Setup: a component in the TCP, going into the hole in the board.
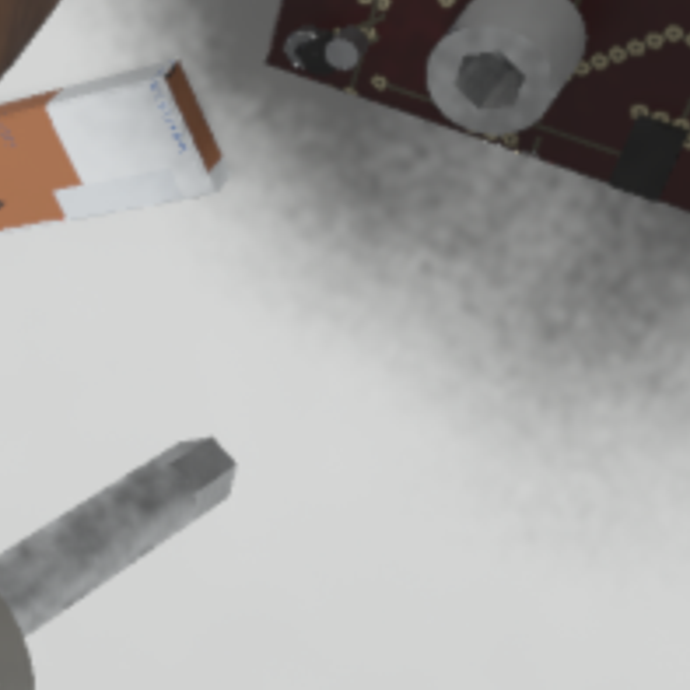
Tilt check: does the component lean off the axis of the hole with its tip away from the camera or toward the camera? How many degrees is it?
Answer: away, 18°
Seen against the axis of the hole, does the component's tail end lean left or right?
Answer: left
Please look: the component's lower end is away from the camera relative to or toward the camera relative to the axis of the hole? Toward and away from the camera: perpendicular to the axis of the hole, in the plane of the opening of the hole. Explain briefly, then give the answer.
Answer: Tip at [205, 468], hole at [488, 80]
Gap along the axis ≈ 71.4 mm
Pushed straight in, it lands at [479, 99]
Its miss has a component of 20.7 px away from the camera
Scale that way ≈ 7.44 px/mm
Offset = 20.7 / 7.44 = 2.8 mm
So: away
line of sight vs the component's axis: 32°
